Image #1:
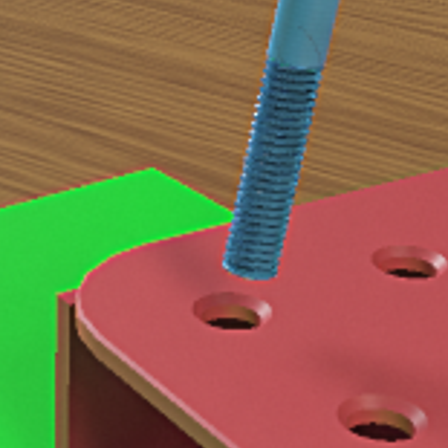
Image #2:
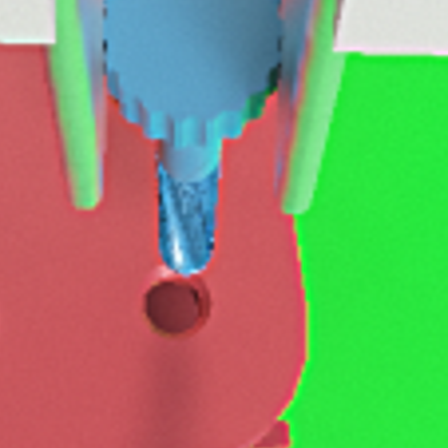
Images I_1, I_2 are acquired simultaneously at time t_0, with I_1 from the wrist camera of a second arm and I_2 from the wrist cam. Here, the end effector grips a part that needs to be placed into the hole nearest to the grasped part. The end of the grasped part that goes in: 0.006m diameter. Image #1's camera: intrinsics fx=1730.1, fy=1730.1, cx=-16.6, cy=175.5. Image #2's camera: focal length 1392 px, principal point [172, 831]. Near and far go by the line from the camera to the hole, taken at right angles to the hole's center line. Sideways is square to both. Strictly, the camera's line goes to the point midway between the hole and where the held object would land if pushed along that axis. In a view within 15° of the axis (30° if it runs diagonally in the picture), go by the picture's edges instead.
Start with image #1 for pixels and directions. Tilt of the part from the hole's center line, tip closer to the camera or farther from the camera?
Closer
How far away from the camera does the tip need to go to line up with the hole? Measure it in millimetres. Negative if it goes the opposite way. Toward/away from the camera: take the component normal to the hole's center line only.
3.0
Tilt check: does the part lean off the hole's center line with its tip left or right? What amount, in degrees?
8 degrees left
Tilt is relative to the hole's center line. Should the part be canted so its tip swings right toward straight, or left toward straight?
Right
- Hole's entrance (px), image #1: [231, 310]
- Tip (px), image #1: [249, 270]
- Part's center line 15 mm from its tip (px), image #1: [279, 134]
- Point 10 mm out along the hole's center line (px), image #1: [236, 226]
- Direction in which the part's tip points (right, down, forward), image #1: [-0.15, 0.93, 0.32]
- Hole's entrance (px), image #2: [174, 301]
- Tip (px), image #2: [186, 248]
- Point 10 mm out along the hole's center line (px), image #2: [191, 266]
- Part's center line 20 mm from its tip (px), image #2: [188, 164]
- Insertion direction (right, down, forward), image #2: [-0.18, 0.00, 0.98]
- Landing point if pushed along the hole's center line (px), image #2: [175, 272]
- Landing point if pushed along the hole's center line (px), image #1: [245, 325]
